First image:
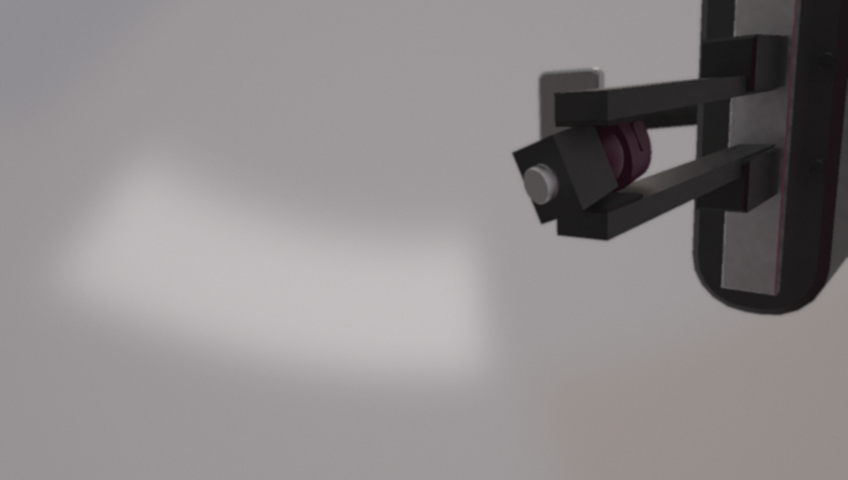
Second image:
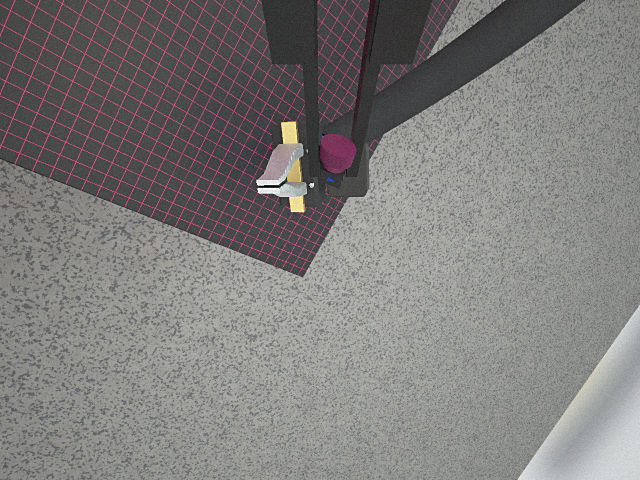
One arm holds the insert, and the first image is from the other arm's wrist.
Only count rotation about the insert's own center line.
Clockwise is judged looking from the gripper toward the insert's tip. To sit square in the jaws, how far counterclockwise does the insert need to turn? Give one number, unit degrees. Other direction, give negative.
21
